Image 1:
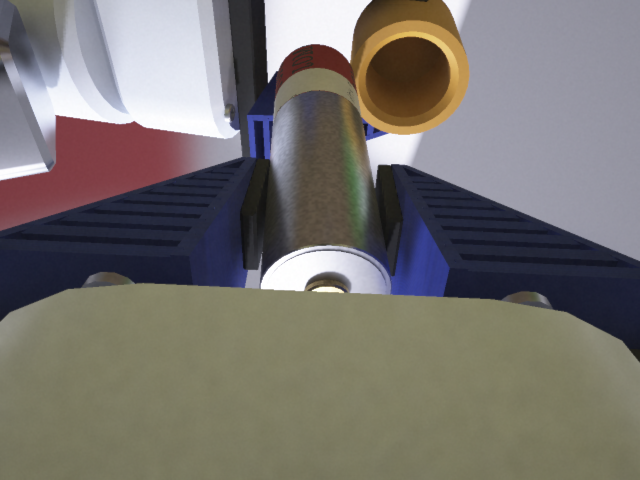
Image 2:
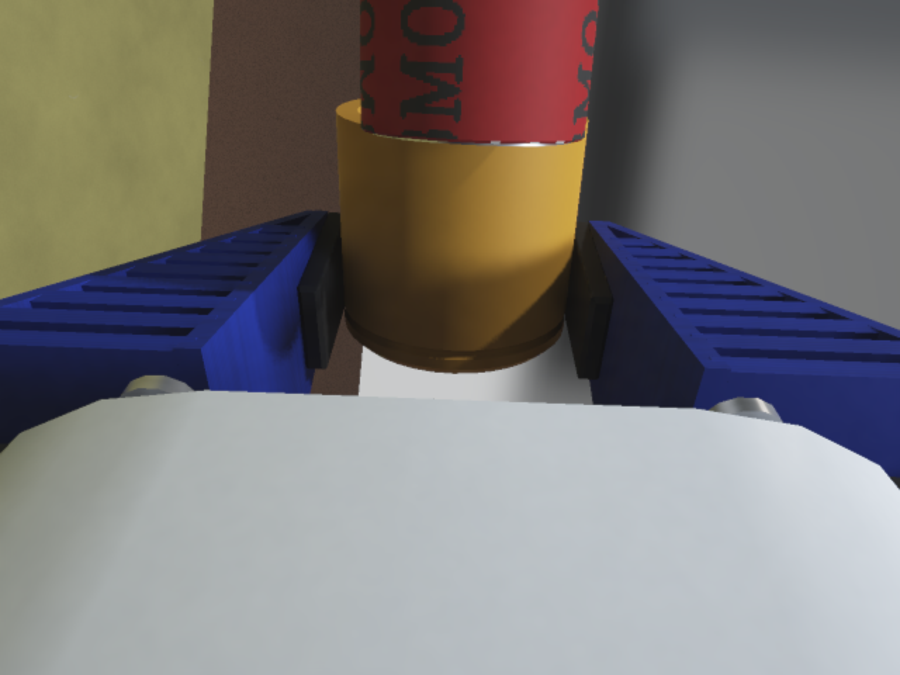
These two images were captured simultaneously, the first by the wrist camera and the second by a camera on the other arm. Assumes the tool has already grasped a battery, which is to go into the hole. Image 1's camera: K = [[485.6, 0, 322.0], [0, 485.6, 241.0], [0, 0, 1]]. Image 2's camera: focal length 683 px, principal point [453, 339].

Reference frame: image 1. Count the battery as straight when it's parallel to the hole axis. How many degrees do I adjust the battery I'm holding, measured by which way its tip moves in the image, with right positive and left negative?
7°

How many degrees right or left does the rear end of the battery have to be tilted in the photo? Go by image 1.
7° left.

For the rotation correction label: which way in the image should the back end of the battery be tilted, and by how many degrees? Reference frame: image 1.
Left, 7°

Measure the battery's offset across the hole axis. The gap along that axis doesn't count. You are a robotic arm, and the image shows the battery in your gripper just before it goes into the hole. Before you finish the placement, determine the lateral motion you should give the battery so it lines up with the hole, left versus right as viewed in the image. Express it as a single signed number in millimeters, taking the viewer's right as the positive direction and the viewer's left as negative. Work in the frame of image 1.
+22 mm
